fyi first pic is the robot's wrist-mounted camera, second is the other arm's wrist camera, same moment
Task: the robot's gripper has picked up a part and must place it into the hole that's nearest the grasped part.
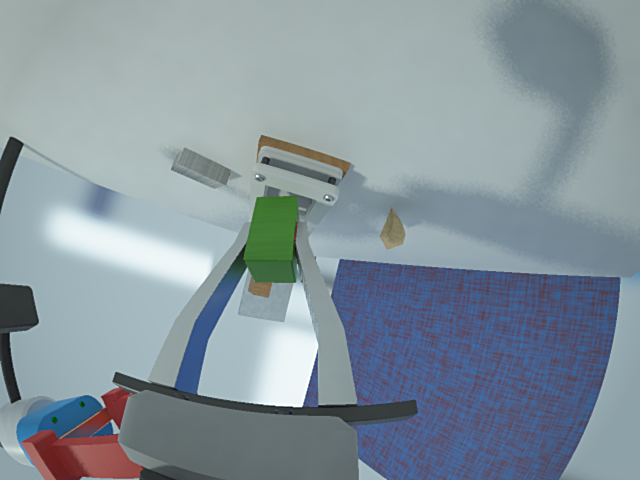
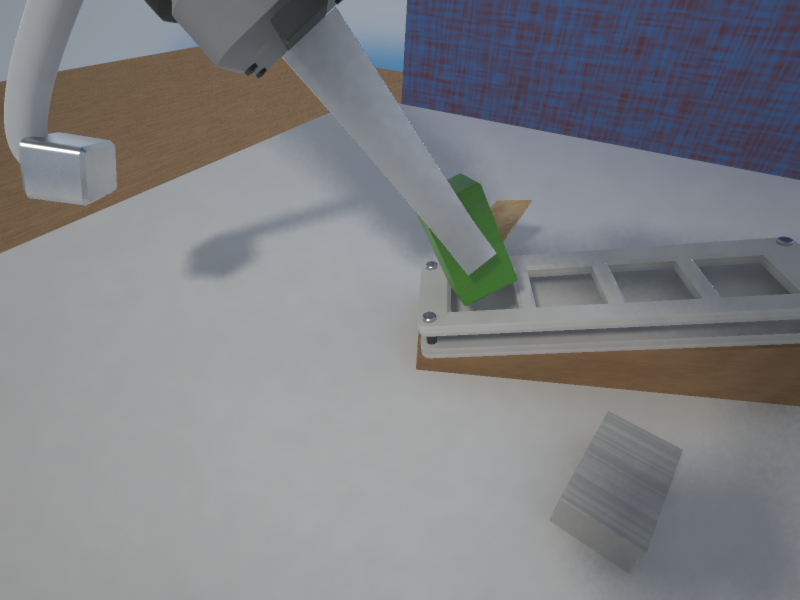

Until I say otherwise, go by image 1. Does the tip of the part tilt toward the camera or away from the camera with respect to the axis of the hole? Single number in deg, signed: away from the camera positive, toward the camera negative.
18

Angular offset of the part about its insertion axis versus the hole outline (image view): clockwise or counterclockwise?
counterclockwise
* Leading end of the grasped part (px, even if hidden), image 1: (279, 209)
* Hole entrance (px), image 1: (287, 203)
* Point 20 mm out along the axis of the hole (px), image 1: (280, 230)
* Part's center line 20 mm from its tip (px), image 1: (276, 232)
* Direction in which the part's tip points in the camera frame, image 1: [0.00, -0.81, 0.59]
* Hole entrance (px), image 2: (482, 288)
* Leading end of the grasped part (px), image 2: (482, 283)
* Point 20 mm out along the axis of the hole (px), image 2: (481, 253)
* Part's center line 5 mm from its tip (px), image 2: (478, 275)
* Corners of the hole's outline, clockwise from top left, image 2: (450, 272), (511, 268), (519, 306), (450, 310)
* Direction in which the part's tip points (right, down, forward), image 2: [0.43, 0.80, 0.43]
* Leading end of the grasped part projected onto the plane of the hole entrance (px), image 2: (482, 293)
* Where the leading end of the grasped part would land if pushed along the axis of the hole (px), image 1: (281, 201)

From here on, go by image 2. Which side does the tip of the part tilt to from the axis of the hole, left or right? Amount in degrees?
Right, 18 degrees

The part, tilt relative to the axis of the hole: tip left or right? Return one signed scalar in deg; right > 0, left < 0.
18
